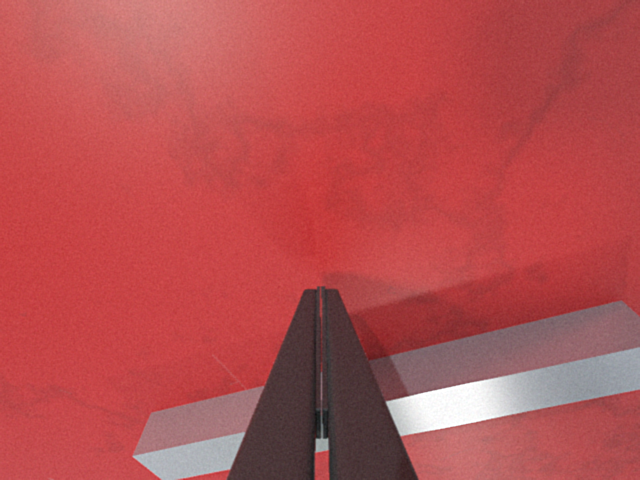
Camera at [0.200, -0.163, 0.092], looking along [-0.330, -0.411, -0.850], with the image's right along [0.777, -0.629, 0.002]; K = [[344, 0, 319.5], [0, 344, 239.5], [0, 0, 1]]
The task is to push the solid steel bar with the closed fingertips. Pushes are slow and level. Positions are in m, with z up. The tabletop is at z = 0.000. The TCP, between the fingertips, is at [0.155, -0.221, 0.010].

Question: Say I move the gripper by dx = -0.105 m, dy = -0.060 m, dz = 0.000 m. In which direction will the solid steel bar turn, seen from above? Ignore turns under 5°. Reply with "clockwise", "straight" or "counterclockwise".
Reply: counterclockwise
